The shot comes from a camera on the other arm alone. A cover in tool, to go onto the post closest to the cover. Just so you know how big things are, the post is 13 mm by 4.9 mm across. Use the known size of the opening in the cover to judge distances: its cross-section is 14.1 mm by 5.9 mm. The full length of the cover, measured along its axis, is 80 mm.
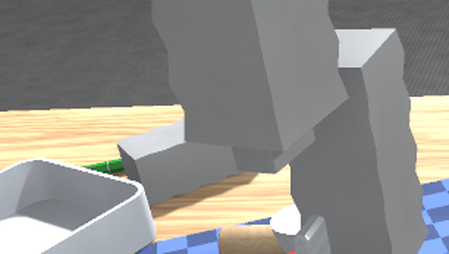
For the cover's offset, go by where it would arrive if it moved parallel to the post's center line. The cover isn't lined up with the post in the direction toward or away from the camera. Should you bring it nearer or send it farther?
Nearer
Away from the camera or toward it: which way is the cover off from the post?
away
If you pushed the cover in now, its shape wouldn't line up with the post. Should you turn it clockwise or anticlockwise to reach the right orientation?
Turn it anticlockwise.
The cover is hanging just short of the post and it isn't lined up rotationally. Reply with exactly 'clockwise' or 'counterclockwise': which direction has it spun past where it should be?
clockwise
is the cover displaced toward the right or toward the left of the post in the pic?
toward the left
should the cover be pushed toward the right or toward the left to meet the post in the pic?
toward the right
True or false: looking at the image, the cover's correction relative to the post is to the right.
True
